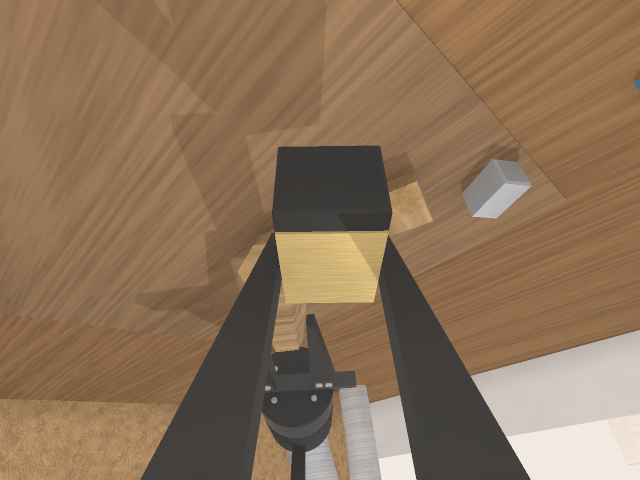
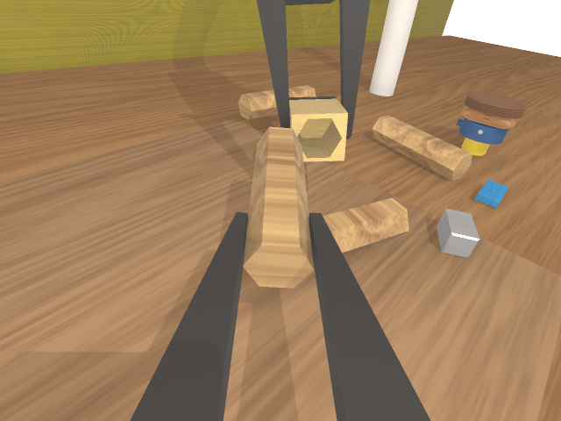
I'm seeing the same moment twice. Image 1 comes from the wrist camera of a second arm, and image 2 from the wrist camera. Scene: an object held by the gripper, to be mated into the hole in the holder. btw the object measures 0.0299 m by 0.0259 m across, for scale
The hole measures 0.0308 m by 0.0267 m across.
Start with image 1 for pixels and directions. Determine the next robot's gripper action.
Tilt the object's rear end 10° towards the camera, pivoting on its tip. Twist it 6° counterclockwise, as seen from its rear end. Move the object 26 mm right and 6 mm towards the camera. Then slide it straight in.
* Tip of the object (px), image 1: (270, 268)
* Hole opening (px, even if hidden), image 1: (328, 270)
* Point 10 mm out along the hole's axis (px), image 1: (328, 283)
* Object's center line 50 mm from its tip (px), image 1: (279, 305)
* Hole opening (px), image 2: (318, 138)
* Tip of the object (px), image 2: (279, 145)
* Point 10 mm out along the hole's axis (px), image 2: (320, 143)
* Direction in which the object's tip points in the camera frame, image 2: [0.00, -0.64, 0.77]
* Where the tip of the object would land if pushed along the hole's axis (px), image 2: (279, 144)
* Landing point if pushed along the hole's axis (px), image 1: (270, 265)
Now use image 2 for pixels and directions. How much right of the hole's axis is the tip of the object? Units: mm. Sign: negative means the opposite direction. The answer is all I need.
-26
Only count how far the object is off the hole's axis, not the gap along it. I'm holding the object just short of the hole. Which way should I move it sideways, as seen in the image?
Right.
